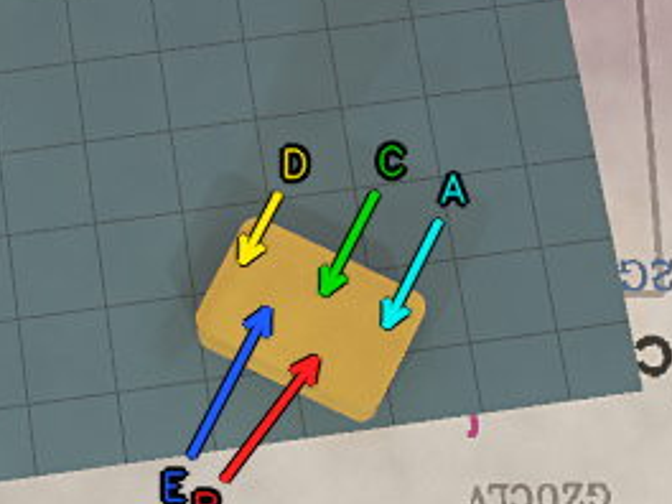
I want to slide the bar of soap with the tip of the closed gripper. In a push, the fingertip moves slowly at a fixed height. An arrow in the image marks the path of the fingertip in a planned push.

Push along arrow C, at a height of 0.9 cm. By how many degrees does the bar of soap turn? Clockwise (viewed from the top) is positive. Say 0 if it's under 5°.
0
